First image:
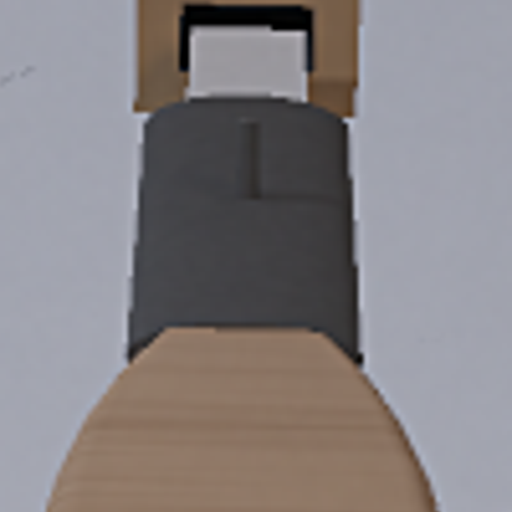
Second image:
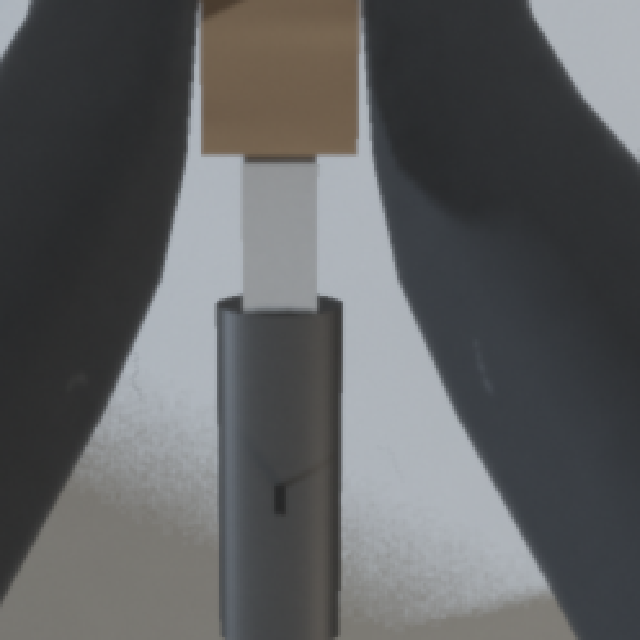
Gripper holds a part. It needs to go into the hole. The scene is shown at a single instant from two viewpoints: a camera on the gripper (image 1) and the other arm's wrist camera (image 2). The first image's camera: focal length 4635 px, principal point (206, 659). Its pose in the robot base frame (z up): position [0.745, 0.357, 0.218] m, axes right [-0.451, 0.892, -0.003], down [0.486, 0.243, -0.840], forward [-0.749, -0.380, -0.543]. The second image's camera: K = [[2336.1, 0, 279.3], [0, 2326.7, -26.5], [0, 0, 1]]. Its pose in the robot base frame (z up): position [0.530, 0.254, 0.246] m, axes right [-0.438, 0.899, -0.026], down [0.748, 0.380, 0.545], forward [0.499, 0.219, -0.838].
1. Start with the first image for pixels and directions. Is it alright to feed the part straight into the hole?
Yes. It's lined up and straight, so slide it straight in.
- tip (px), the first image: (247, 51)
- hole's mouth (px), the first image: (247, 39)
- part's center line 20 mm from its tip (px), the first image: (245, 220)
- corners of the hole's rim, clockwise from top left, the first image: (184, 6), (312, 9), (310, 71), (182, 68)
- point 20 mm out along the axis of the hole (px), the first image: (245, 203)
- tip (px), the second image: (279, 155)
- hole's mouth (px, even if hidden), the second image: (279, 129)
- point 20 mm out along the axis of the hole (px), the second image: (279, 428)
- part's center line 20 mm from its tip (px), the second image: (279, 450)
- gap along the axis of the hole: 1.6 mm
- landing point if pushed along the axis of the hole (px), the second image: (279, 129)
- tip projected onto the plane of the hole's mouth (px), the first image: (247, 38)

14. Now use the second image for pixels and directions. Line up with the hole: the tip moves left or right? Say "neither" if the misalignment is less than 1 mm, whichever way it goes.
neither
